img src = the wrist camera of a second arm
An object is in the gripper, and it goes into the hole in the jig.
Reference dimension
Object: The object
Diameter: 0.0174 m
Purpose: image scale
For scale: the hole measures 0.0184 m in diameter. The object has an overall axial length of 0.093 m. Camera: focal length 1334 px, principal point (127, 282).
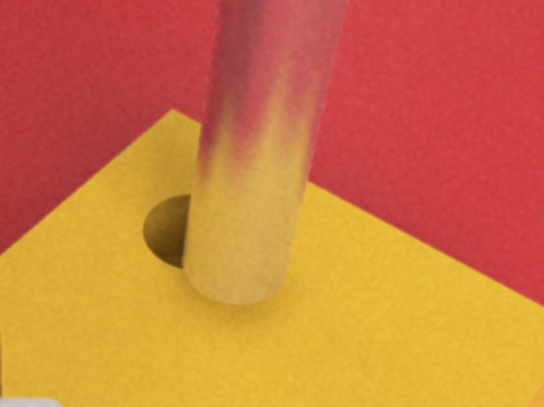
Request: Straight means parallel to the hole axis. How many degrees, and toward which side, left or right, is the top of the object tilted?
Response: 2 degrees, right
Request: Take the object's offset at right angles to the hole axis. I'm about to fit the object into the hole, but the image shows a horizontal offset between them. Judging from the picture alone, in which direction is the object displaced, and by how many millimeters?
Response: Right, 7.2 mm.
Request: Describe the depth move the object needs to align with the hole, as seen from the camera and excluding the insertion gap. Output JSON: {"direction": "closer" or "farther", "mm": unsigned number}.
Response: {"direction": "farther", "mm": 10.5}
